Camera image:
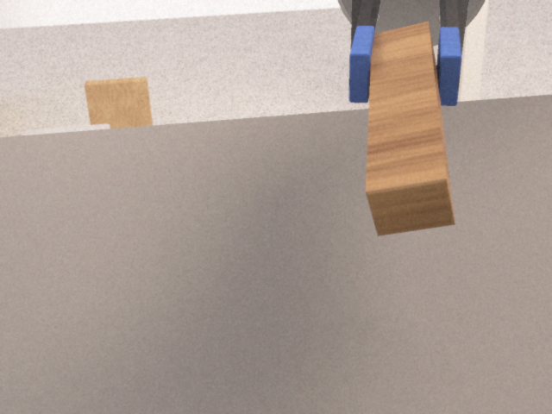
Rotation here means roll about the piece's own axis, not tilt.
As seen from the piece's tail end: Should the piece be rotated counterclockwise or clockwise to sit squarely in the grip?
Counterclockwise
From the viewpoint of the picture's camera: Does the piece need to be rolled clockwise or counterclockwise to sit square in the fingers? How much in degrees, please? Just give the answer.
Clockwise, 14°
